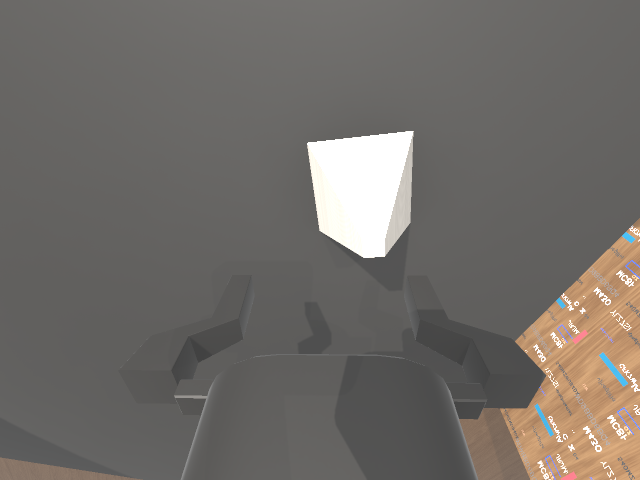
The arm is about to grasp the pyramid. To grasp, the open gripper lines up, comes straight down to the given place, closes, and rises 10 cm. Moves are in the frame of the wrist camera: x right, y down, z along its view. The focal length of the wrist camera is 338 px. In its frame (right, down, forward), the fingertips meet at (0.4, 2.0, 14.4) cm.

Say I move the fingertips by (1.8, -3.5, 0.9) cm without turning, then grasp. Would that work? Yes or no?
Yes
